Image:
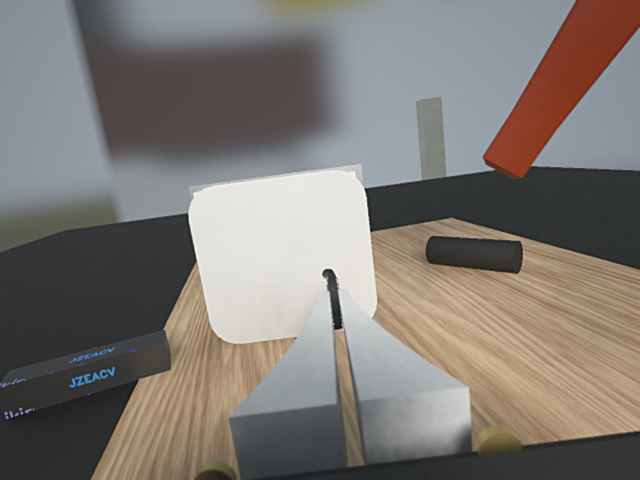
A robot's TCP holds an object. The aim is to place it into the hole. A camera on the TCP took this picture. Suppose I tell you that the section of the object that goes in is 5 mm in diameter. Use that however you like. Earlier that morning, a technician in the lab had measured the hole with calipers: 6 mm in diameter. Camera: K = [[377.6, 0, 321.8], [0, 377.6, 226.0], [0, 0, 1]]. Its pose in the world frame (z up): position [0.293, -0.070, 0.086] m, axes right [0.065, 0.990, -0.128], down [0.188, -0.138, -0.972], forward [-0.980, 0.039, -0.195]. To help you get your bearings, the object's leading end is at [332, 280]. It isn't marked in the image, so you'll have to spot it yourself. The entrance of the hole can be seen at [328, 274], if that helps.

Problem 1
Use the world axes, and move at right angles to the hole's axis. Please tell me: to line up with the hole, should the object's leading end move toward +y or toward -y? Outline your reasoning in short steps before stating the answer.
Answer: Move to the right ≈ -1.3 mm, along [0.04, 1.00, 0.01]
Move further from the camera ≈ 4.9 mm, along [0.00, 0.01, -1.00]
y: -1.3 × 1.0 + 4.9 × 0.01 = -1.3 mm
Answer: -y
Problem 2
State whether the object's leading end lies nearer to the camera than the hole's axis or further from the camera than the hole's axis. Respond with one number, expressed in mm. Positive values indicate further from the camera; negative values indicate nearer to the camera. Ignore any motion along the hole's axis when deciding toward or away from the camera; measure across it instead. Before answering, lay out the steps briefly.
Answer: Tip at [332, 280], hole at [328, 274]
Gap along the axis ≈ 22.8 mm
Pushed straight in, it lands at [329, 264]
Its miss has a component of 10.1 px nearer to the camera
Scale that way ≈ 2.07 px/mm
Offset = 10.1 / 2.07 = 4.9 mm
Answer: -4.9
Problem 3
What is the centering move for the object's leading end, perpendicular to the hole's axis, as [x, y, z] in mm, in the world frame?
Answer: [-0.1, -1.3, -4.9]
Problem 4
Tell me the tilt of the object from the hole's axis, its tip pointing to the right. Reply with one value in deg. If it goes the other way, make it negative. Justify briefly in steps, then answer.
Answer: Tip at [332, 280]
20 mm back along its center line: [334, 299]
If it were straight, that would be at [335, 299]
The difference has a component of 0.4 px to the left
At about 2.85 px/mm, that's 0.4 / 2.85 = 0.1 mm
Its back end leans asin(0.1 / 20) = 0° that way
Answer: 0
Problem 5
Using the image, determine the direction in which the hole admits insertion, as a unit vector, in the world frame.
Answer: [-1.00, 0.04, 0.00]
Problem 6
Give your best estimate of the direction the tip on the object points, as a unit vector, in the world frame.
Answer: [-1.00, 0.05, 0.00]
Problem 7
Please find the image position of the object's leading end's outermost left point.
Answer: [326, 281]
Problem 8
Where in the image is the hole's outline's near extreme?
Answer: [327, 268]
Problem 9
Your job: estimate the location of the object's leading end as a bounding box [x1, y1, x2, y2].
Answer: [326, 274, 338, 286]
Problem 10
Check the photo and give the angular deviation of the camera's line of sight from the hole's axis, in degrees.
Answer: 19°
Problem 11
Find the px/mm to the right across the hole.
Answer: 2.2
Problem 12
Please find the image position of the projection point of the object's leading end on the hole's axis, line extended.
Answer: [330, 292]
